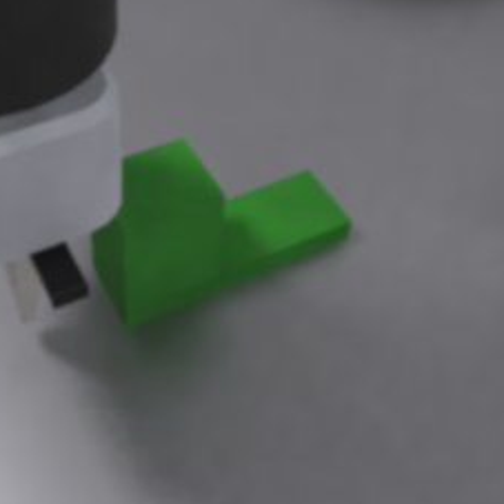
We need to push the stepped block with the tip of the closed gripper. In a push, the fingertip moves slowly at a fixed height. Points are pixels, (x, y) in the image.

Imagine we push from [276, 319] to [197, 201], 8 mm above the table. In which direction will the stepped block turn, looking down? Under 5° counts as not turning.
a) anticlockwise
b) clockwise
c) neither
a
